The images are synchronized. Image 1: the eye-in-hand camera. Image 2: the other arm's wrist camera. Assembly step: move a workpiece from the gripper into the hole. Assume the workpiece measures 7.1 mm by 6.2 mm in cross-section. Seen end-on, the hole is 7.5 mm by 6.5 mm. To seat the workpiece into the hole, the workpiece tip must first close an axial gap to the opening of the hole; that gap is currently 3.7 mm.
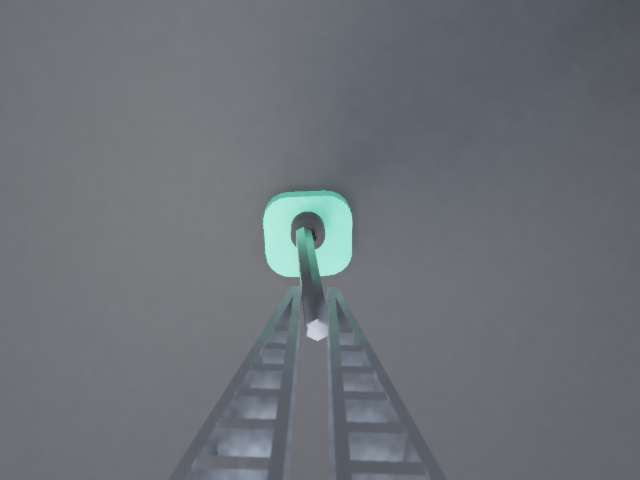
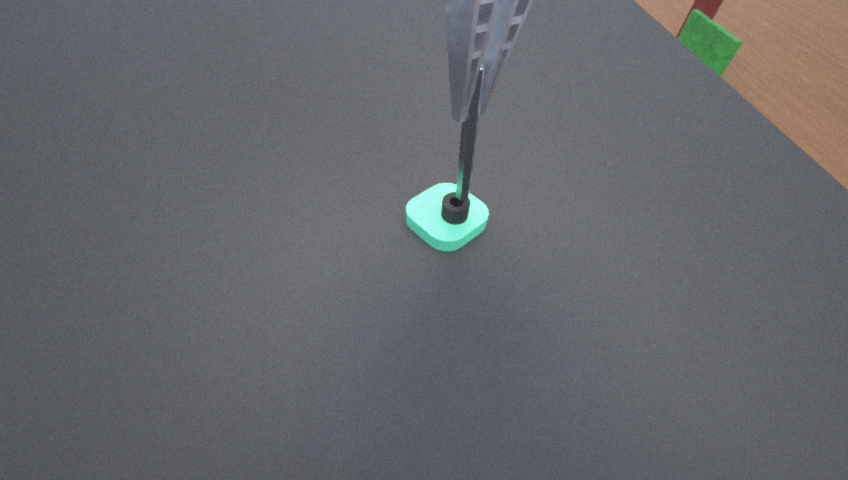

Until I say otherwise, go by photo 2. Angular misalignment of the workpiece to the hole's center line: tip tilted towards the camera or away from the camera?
away
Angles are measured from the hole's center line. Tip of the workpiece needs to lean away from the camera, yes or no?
No
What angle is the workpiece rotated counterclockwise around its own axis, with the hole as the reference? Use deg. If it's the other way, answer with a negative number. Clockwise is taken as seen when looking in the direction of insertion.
-3
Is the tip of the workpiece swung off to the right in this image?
Yes.
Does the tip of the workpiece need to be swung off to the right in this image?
No.
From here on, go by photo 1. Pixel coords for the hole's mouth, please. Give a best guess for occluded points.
[308, 235]
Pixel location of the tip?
[303, 234]
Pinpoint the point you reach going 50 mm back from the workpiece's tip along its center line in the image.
[313, 299]
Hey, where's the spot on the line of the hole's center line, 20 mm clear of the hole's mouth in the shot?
[309, 255]
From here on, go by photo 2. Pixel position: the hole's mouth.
[456, 201]
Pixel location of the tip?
[462, 196]
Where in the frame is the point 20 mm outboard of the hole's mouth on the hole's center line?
[460, 170]
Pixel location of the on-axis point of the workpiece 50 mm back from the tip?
[471, 105]
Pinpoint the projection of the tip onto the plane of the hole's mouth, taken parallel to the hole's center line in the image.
[461, 201]
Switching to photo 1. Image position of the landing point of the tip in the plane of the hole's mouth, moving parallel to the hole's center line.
[303, 231]
